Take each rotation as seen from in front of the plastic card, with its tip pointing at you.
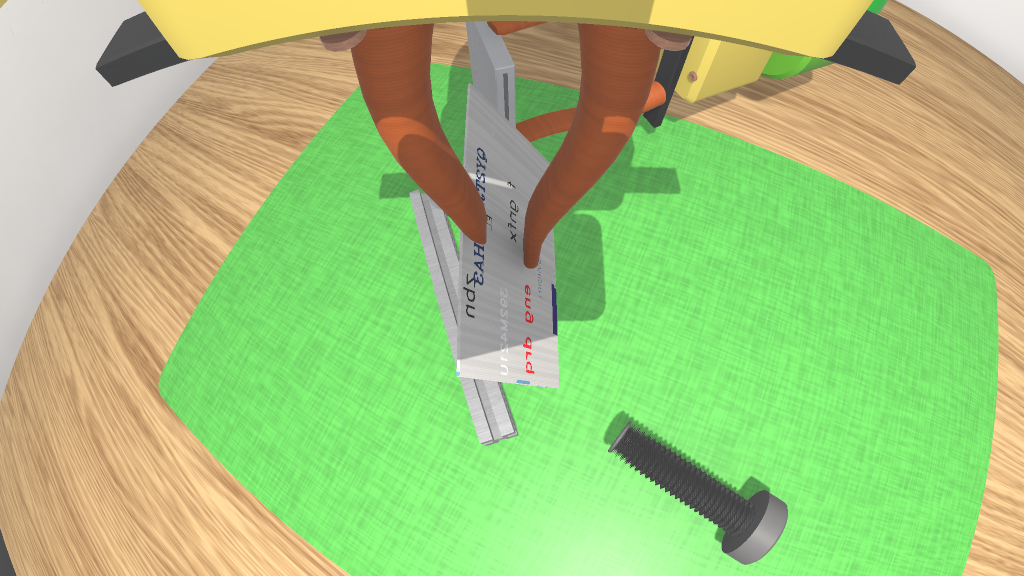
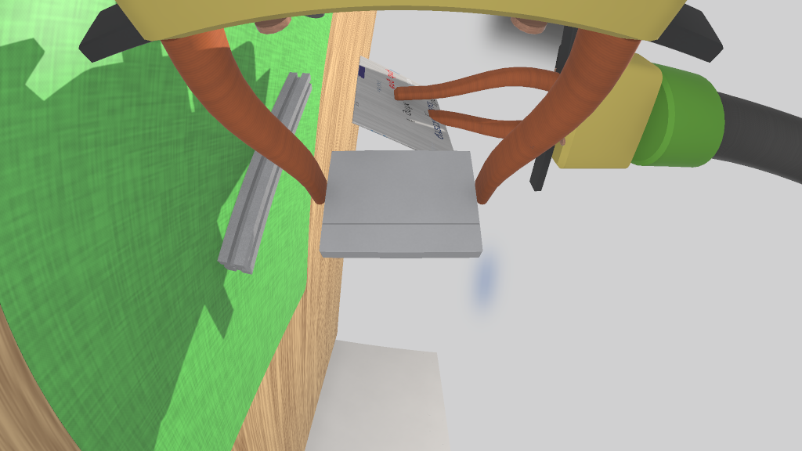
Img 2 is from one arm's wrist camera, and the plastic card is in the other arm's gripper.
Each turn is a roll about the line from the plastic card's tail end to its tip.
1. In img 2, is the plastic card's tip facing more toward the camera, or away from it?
Toward

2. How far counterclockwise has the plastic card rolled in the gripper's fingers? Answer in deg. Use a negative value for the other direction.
-31
